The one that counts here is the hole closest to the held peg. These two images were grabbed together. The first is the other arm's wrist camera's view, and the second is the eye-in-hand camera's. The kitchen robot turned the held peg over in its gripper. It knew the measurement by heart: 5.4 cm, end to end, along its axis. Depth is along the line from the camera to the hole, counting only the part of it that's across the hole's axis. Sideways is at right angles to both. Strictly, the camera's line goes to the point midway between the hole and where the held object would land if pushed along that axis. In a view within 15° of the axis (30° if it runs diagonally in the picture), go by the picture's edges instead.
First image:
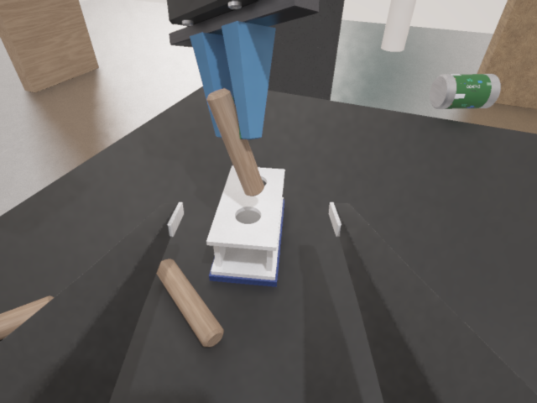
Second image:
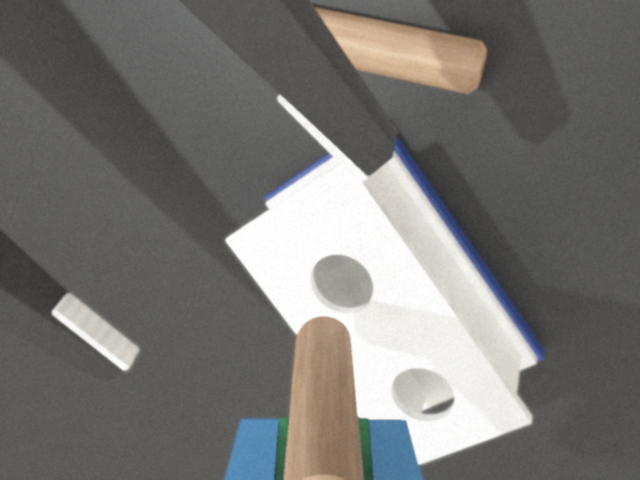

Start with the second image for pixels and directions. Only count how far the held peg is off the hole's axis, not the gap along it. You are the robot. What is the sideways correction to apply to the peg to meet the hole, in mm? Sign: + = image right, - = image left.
-3 mm
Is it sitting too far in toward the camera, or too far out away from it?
Too far out away from it
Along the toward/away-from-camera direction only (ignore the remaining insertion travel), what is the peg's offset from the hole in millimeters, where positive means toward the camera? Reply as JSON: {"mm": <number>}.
{"mm": -5}
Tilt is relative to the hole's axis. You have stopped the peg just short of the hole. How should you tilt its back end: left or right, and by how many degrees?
Left, 13°
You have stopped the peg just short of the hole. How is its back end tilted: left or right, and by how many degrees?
Right, 13°
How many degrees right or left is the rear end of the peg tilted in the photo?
13° right.
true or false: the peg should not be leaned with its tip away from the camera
true
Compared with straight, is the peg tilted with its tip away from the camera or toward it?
It's tilted with its tip away from the camera.
